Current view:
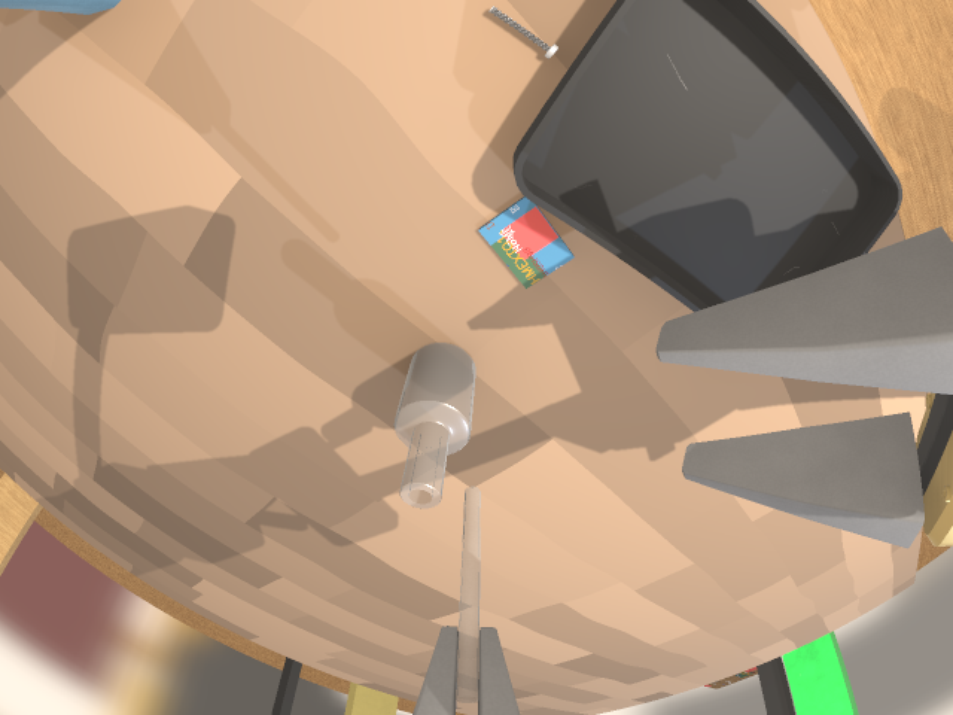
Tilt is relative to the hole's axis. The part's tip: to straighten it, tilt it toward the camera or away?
Toward, by 7°.
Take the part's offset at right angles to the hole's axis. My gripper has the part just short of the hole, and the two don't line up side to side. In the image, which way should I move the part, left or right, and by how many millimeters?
Left, 17 mm
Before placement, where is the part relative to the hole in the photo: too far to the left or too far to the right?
It's too far to the right.
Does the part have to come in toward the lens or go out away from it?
out
